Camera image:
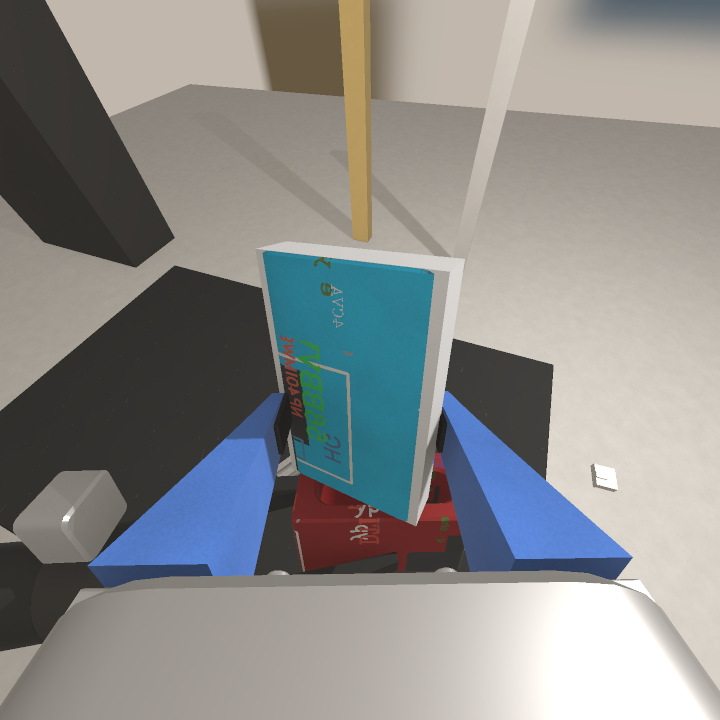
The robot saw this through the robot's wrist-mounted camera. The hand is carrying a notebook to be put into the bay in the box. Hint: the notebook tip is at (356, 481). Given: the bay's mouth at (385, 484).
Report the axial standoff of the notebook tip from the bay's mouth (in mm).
6.9 mm
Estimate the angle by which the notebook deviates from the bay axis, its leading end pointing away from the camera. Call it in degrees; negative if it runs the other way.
0
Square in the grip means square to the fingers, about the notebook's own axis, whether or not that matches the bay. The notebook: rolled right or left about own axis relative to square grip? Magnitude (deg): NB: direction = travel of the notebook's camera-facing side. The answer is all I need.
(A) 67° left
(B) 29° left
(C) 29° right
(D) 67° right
B
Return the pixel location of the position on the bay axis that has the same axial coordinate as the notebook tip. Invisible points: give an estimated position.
(385, 476)
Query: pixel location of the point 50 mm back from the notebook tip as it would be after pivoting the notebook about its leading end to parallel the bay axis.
(354, 405)
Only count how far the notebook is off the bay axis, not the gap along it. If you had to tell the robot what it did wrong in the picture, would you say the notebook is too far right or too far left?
I'd say it's too far left.
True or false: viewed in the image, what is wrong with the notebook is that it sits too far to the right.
False
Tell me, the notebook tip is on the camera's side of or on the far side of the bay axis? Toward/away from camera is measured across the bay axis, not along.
camera's side
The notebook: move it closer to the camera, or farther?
Farther
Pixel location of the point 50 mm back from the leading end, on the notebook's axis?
(354, 405)
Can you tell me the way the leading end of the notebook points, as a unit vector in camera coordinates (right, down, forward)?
[0.01, 0.86, 0.51]
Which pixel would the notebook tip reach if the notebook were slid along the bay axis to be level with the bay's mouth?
(356, 490)
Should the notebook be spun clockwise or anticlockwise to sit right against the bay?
anticlockwise
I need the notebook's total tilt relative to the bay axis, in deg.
0°
